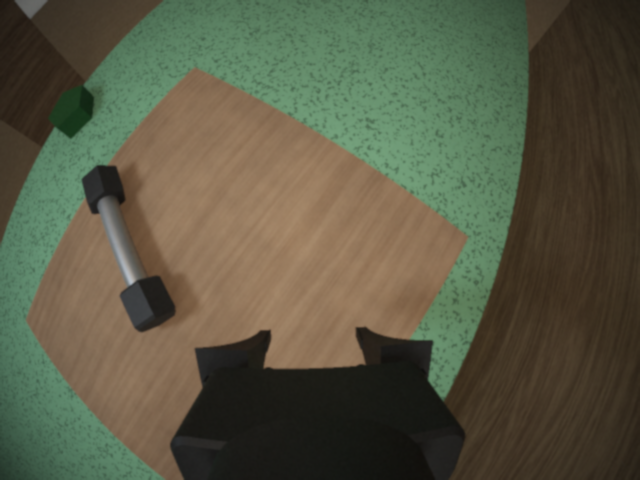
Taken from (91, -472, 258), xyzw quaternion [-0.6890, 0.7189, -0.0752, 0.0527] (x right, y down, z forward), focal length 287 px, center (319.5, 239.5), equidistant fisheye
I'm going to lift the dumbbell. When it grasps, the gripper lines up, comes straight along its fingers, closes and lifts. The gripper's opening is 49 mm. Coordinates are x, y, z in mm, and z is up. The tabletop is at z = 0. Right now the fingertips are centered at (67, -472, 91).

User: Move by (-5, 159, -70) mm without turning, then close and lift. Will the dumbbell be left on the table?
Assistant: Yes.

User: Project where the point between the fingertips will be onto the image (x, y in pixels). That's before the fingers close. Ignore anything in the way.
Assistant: (141, 324)

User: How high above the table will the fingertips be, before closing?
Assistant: 21 mm
